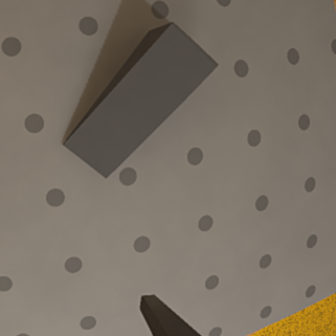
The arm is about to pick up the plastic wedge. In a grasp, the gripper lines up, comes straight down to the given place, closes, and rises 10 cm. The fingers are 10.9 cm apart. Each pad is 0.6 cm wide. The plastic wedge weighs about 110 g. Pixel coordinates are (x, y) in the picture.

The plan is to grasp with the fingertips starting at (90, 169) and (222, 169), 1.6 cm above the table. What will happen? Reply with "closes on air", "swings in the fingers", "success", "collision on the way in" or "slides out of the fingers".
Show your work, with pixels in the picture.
Way in: clear.
Between the pads: nothing. They close 0.6 cm short of it.
Answer: closes on air
